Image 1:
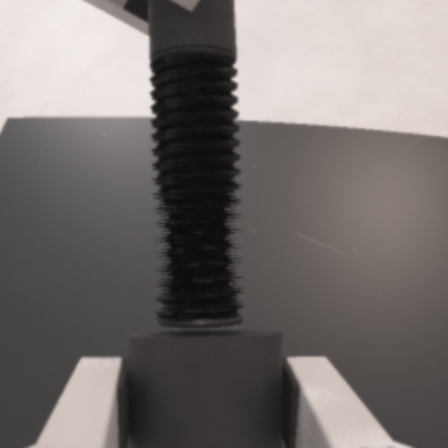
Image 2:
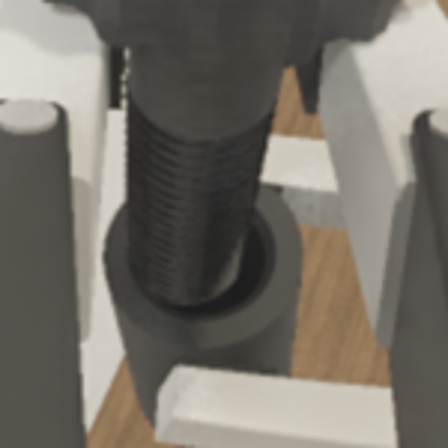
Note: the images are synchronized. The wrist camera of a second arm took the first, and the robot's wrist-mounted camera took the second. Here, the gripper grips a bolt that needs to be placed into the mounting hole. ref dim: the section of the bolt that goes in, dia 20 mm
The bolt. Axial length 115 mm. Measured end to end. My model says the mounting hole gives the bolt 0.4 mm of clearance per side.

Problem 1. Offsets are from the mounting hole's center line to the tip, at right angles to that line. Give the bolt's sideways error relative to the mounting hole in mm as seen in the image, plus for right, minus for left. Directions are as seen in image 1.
-1 mm

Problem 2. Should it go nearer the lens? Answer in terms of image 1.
Yes

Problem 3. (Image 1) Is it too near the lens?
No

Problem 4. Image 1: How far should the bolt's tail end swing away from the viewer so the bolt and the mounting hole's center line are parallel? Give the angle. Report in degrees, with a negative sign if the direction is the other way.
4.9

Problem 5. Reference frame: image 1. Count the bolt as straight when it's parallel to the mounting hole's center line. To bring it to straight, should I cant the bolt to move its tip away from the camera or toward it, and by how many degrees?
Tip toward the camera, 4.9°
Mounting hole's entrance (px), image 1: (204, 333)
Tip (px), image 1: (200, 322)
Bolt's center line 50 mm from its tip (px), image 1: (194, 95)
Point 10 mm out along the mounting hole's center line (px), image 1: (203, 286)
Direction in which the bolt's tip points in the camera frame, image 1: [0.03, 0.99, 0.12]
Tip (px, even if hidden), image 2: (184, 251)
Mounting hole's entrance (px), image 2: (202, 253)
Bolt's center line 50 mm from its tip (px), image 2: (201, 103)
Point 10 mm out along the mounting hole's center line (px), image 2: (200, 228)
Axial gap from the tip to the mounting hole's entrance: 2 mm
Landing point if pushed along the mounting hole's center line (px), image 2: (184, 257)
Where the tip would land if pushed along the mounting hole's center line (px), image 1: (200, 332)
